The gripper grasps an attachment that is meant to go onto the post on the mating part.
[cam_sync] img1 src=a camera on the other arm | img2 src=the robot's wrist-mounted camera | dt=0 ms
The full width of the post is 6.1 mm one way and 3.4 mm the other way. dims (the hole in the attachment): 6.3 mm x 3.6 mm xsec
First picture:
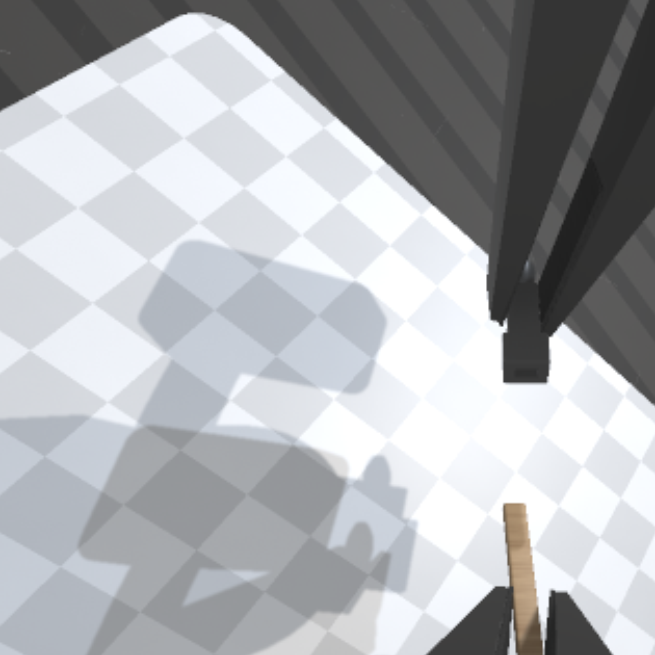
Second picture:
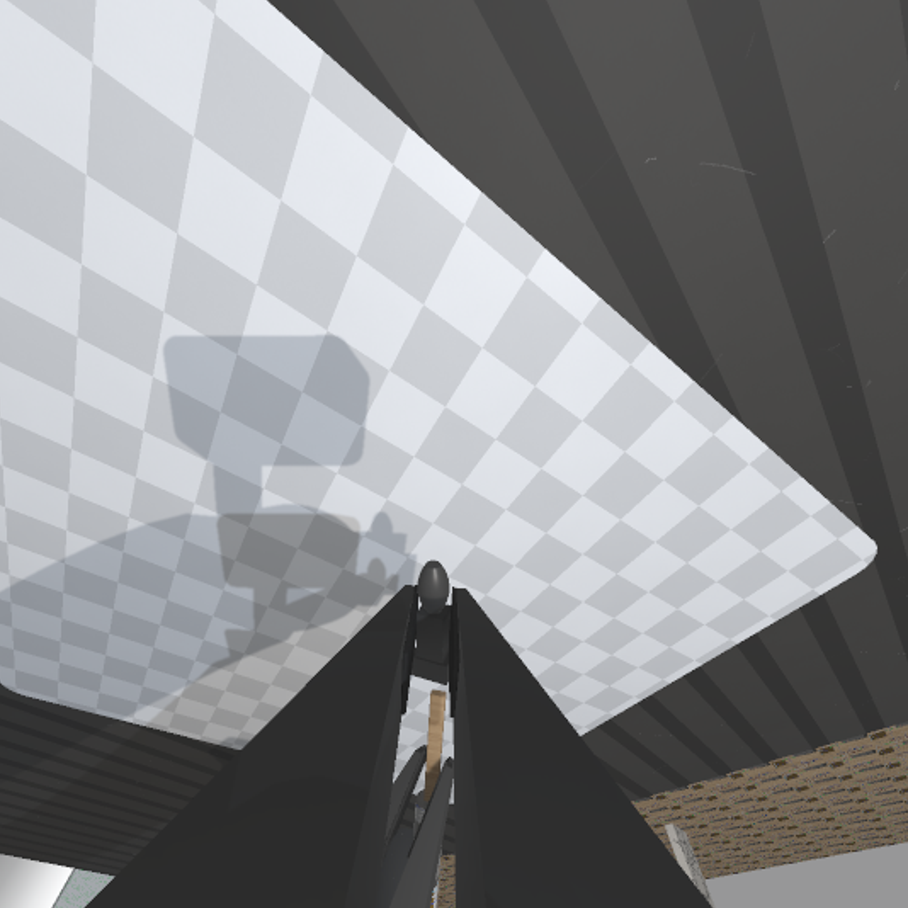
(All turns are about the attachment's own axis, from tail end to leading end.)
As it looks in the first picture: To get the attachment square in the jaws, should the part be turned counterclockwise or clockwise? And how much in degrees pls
19° clockwise

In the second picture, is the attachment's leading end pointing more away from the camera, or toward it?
Away

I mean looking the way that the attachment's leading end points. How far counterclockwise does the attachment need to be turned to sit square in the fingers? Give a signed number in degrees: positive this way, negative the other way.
+19

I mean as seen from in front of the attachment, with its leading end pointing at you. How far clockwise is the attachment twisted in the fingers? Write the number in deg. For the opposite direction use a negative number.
-19

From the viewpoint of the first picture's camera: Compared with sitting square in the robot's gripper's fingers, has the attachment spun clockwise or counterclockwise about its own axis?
Counterclockwise
